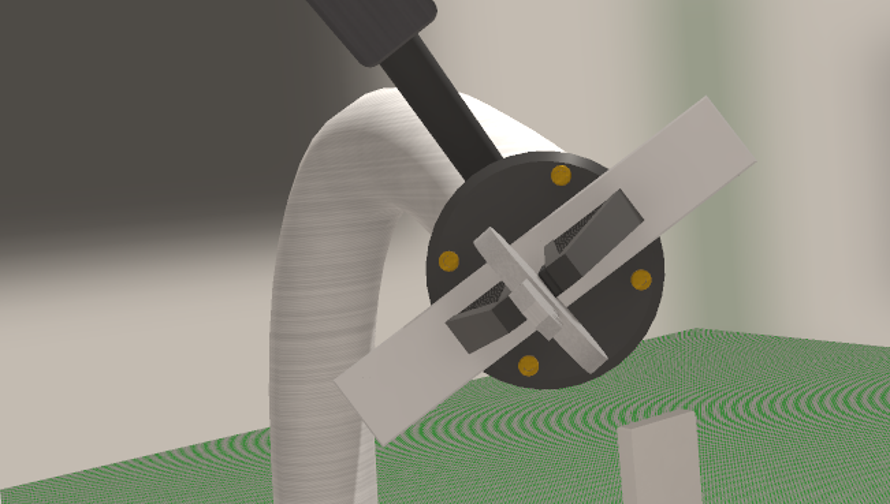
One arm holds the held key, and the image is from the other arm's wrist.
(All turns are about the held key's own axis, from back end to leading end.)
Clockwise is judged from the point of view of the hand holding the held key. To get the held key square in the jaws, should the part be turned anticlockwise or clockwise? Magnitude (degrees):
Anticlockwise, 4°
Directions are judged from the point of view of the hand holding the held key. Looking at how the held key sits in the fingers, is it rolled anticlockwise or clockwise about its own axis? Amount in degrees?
Clockwise, 4°
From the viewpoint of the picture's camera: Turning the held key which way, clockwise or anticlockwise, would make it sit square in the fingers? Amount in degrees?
Clockwise, 4°
